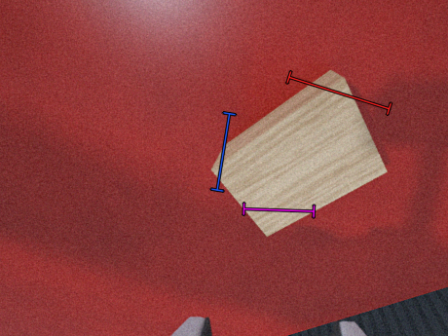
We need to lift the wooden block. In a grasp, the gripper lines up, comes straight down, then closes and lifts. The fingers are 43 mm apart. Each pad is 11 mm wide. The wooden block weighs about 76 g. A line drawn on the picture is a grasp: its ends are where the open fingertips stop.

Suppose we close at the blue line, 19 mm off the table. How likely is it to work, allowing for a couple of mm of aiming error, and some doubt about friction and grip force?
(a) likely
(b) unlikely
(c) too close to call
b
